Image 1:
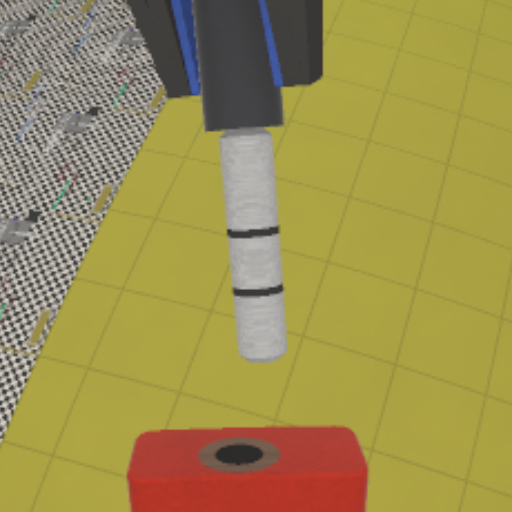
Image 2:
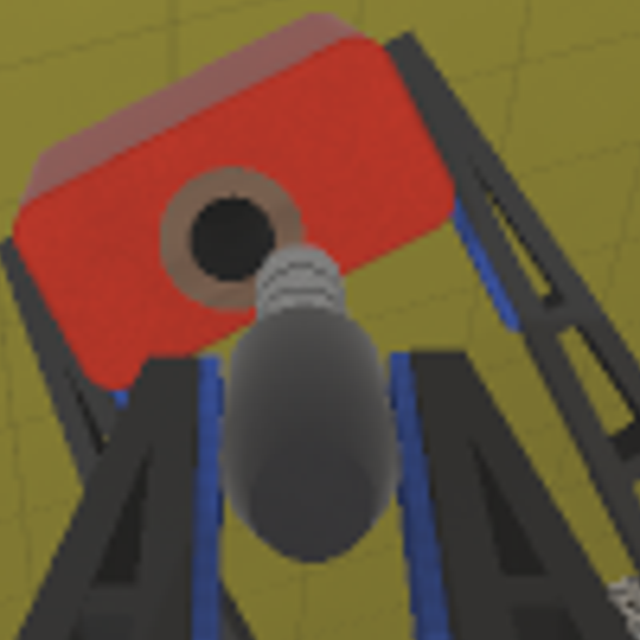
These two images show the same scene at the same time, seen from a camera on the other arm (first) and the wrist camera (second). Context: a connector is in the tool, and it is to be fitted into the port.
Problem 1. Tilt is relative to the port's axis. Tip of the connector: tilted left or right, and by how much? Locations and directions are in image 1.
Right by 4°
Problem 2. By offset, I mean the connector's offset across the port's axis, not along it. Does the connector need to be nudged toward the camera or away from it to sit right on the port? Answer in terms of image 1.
Away from it
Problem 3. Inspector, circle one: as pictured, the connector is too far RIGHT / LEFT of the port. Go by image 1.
Right
